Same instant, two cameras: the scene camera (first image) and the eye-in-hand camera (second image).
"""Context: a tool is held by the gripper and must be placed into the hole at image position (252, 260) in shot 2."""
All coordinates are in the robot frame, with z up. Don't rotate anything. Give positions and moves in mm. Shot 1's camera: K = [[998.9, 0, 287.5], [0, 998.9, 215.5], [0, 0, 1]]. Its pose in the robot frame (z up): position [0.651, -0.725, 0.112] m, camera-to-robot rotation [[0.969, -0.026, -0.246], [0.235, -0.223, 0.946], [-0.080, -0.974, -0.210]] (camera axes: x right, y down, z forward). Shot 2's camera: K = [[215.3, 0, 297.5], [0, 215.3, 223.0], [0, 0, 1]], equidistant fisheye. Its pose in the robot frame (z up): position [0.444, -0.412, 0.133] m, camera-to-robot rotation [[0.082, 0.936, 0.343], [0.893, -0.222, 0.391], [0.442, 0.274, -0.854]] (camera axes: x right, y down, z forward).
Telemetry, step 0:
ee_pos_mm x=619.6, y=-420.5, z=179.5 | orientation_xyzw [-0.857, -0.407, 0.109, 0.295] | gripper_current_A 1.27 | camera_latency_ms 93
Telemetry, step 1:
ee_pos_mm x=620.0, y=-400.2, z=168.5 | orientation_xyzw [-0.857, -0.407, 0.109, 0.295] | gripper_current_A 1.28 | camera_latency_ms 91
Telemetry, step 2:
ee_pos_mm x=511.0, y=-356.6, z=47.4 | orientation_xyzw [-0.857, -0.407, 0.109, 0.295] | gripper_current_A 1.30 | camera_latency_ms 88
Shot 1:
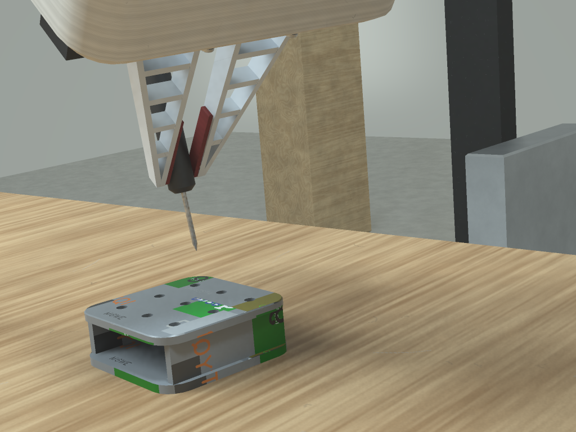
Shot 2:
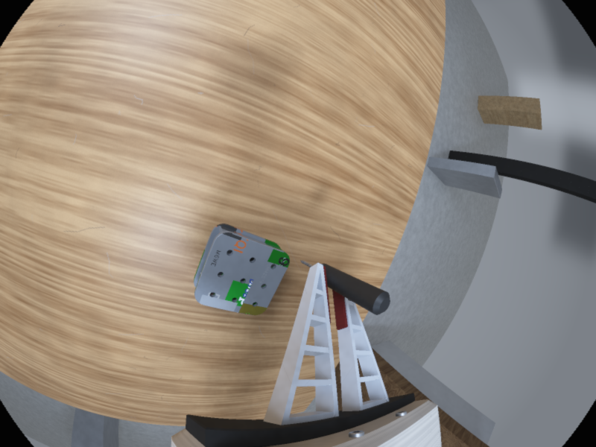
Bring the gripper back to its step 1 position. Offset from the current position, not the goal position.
x=109.0, y=-43.6, z=121.1

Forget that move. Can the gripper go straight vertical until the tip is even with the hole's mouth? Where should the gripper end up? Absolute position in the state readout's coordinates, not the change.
x=511.0, y=-356.6, z=38.1
